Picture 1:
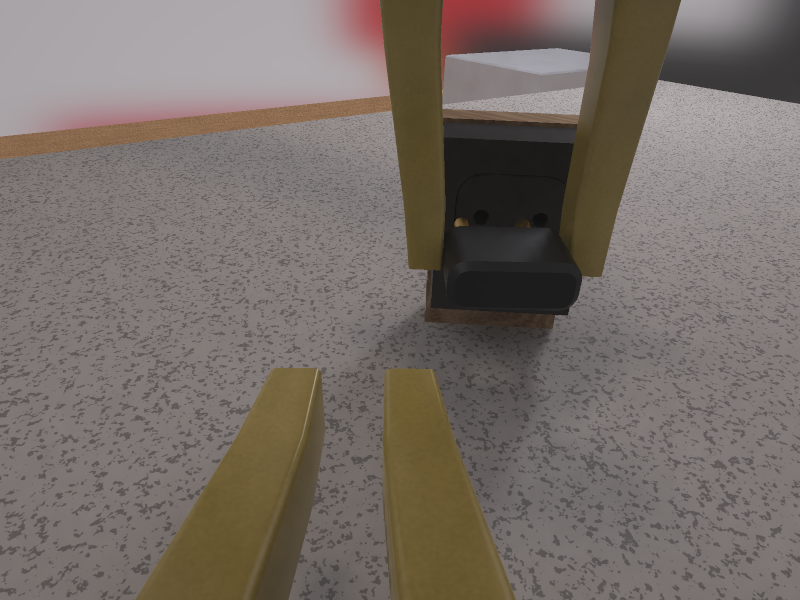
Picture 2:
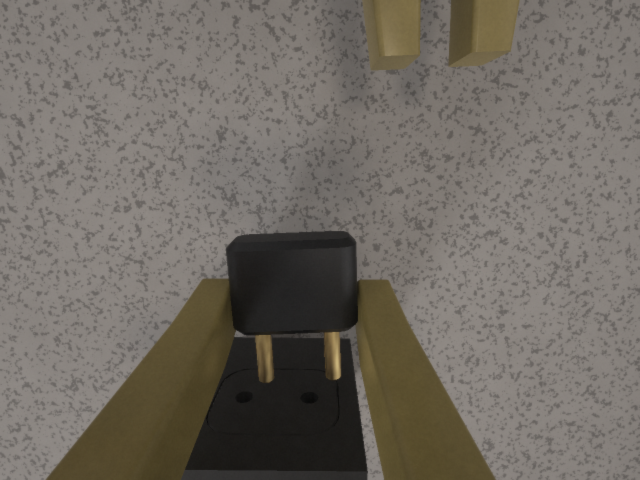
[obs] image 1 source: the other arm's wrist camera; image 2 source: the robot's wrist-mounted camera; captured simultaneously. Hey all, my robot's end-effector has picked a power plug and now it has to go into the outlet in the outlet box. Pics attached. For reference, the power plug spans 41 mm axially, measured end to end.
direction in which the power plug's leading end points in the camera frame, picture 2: [0.04, 0.98, 0.21]
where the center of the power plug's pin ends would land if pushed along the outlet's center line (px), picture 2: (300, 399)
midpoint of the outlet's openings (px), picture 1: (510, 218)
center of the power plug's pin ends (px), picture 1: (491, 224)
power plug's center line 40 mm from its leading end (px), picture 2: (291, 241)

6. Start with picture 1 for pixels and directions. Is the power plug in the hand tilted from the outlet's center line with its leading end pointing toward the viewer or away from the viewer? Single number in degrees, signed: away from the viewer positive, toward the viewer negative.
-1
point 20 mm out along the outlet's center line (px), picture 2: (275, 334)

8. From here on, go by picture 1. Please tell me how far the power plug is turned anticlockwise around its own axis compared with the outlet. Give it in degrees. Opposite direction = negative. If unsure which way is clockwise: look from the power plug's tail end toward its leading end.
1

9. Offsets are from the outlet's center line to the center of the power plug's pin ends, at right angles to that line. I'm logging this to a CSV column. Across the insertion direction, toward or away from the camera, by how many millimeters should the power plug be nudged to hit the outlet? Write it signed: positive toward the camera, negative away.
-3

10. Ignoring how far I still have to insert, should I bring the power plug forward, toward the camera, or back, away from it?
I should bring it back.
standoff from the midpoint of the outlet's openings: 7 mm

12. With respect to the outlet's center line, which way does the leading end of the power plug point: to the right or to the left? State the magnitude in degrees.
left, 3°

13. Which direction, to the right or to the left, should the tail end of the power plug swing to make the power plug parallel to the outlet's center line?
left
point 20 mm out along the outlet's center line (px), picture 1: (518, 245)
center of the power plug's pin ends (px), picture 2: (300, 378)
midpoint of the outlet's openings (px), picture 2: (276, 397)
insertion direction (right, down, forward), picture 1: [0.05, -0.51, 0.86]
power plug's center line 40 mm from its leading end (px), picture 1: (514, 287)
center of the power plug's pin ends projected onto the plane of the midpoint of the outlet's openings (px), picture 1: (489, 215)
